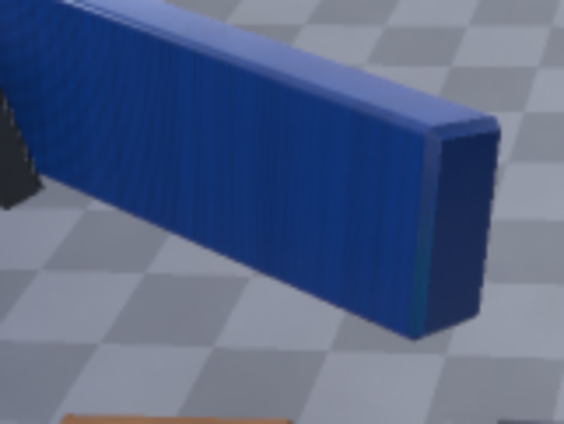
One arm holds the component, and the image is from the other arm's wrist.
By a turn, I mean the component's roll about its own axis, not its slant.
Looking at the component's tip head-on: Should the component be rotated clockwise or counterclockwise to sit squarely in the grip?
counterclockwise

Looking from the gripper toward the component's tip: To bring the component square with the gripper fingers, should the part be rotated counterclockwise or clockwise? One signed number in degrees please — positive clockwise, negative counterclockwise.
19
